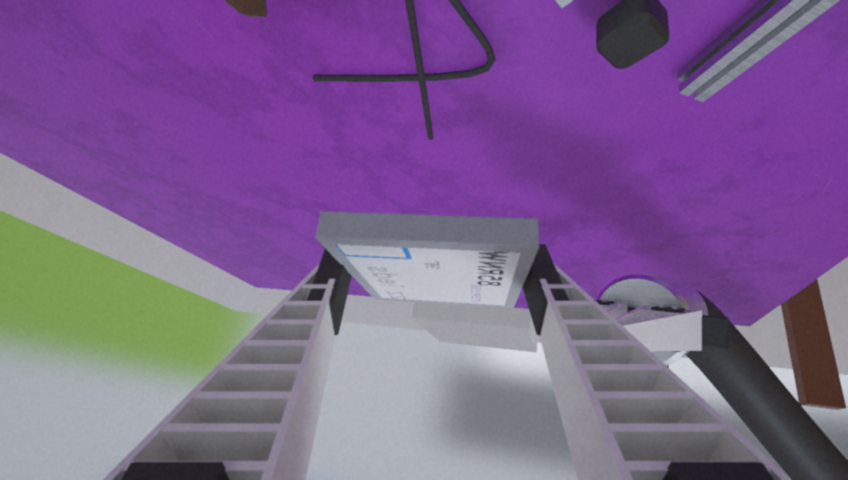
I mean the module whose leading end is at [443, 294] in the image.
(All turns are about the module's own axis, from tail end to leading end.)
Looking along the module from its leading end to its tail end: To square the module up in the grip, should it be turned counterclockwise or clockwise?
Clockwise
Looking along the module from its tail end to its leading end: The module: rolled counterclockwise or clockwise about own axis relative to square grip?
Clockwise
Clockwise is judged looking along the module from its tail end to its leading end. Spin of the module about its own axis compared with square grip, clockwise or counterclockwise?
Clockwise
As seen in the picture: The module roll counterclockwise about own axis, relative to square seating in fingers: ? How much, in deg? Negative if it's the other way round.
-5
